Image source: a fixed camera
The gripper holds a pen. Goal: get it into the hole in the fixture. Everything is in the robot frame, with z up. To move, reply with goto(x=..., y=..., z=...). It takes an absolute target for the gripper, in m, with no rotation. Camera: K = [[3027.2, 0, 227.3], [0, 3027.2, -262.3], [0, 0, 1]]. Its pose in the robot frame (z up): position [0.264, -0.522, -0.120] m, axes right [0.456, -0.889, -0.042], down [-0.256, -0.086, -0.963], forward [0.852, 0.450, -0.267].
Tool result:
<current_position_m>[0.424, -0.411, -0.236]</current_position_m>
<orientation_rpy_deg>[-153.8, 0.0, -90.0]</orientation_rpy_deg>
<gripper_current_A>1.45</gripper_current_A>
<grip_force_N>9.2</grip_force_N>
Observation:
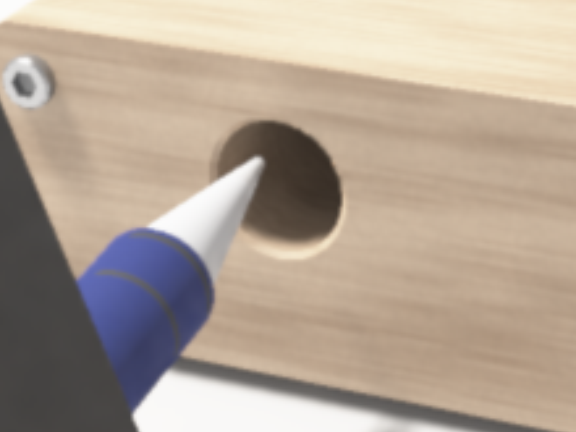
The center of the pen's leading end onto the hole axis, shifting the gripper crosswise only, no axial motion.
goto(x=0.424, y=-0.411, z=-0.240)
